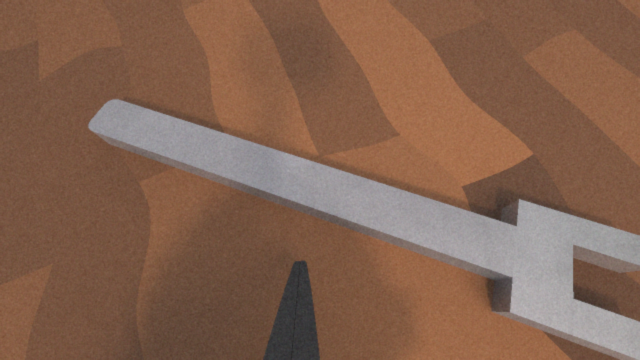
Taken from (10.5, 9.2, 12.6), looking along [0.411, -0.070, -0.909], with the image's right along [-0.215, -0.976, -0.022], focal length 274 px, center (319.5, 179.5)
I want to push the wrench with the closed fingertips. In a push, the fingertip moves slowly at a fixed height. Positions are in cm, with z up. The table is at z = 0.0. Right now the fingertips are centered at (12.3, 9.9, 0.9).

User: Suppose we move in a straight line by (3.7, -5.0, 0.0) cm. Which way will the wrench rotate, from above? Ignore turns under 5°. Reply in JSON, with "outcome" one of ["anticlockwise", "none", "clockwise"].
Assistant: {"outcome": "none"}

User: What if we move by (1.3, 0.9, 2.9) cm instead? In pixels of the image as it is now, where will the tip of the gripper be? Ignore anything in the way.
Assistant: (260, 219)

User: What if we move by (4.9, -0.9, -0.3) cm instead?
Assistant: (299, 161)
